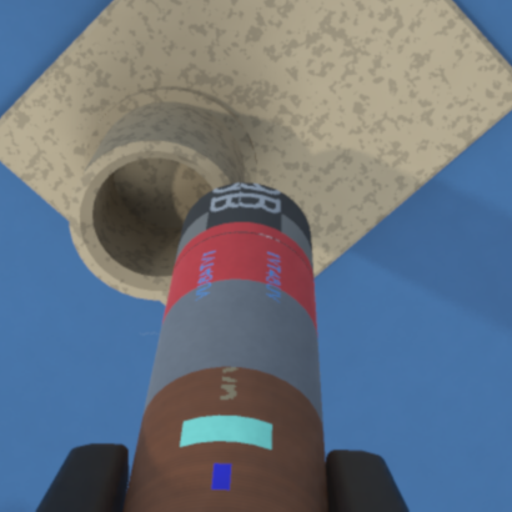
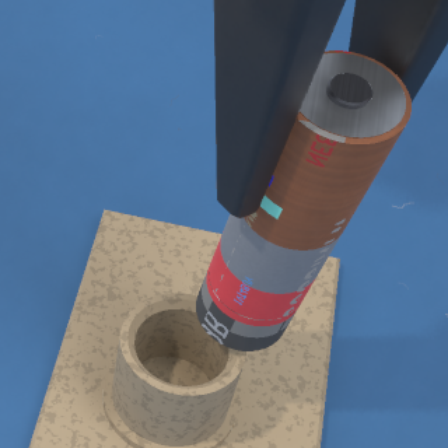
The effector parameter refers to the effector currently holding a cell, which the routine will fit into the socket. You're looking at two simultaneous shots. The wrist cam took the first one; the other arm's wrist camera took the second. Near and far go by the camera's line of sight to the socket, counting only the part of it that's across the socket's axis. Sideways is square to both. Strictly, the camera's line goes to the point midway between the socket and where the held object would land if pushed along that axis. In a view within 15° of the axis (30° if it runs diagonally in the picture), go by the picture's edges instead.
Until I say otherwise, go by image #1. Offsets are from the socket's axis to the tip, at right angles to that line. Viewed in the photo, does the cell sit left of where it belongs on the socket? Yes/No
No
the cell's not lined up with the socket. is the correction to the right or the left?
to the left
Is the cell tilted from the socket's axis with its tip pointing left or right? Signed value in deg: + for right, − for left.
0.3
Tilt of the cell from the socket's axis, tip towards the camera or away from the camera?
towards
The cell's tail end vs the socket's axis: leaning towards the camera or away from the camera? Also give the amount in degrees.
7.3° away
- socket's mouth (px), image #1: x=155, y=223
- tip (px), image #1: x=246, y=238
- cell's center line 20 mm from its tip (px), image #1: x=239, y=328
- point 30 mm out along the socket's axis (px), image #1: x=122, y=335
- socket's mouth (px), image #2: x=182, y=342
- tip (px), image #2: x=240, y=312
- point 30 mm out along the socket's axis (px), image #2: x=205, y=246
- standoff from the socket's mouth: 2.9 mm
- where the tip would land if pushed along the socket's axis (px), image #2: x=238, y=320
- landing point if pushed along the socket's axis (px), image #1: x=246, y=229
